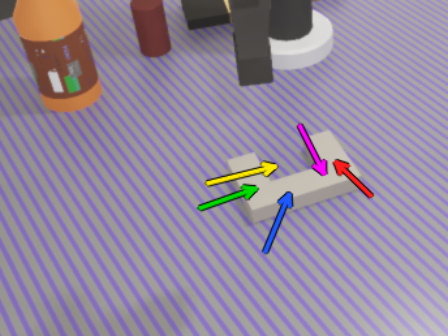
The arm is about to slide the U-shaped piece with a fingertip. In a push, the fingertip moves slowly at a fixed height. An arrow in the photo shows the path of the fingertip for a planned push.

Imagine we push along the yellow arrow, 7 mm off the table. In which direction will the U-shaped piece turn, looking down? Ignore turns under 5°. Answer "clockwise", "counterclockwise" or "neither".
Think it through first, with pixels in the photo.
The push goes from (207, 183) to (274, 166).
In the photo, it goes mostly right.
The center of mass is at (295, 178).
The push's line passes above the center of mass.
Pushing right, above the center of mass, turns it clockwise.
Answer: clockwise
